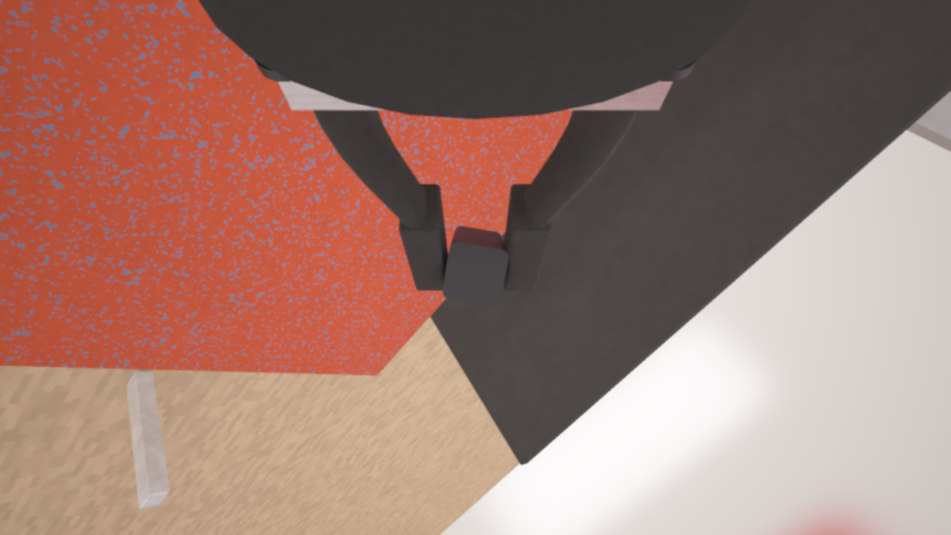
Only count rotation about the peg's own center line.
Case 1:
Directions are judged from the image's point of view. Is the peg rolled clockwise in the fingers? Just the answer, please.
Yes
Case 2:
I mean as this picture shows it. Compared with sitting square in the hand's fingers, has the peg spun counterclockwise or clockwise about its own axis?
Clockwise
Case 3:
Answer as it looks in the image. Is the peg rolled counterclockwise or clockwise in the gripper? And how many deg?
Clockwise, 10 degrees
